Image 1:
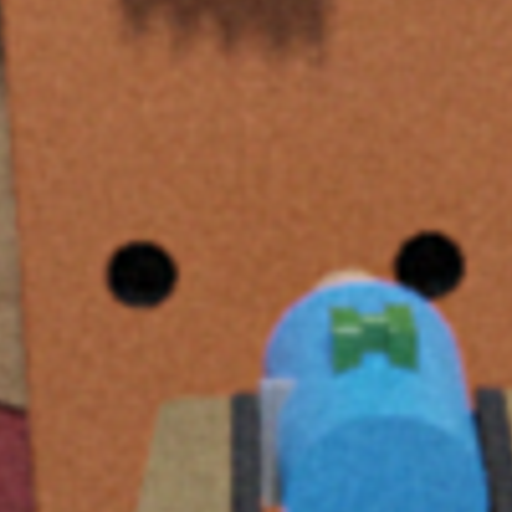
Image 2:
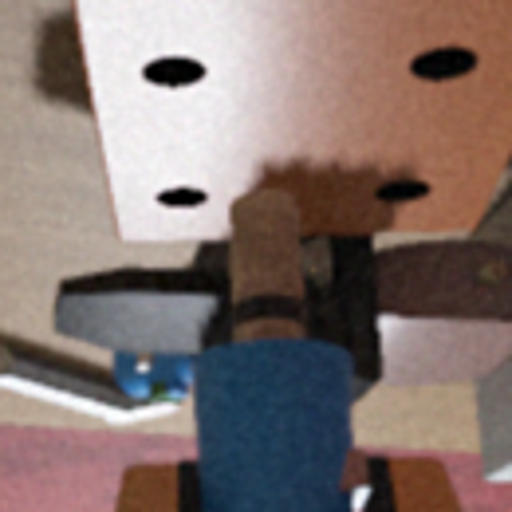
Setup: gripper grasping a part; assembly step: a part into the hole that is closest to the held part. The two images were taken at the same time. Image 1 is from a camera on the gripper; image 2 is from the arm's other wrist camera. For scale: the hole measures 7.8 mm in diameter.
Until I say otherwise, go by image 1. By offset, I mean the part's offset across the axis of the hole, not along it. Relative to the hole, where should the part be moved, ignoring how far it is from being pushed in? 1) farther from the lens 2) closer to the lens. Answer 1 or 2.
1

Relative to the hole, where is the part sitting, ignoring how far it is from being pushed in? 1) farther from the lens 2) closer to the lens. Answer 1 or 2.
2

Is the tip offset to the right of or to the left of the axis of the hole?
left
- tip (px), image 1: (348, 306)
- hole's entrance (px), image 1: (429, 266)
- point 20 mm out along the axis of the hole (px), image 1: (452, 329)
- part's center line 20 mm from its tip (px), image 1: (362, 383)
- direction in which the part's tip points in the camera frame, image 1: [0.00, -0.24, 0.97]
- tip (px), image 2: (263, 203)
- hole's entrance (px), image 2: (174, 72)
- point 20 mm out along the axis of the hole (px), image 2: (177, 237)
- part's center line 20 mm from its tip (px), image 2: (271, 381)
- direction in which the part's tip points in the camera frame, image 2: [-0.02, -0.93, 0.36]
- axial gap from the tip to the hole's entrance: 15.9 mm
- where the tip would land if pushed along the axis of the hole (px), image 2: (257, 75)
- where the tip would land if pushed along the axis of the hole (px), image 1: (339, 258)

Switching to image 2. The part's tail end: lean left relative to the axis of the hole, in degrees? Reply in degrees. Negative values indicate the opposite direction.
0.0
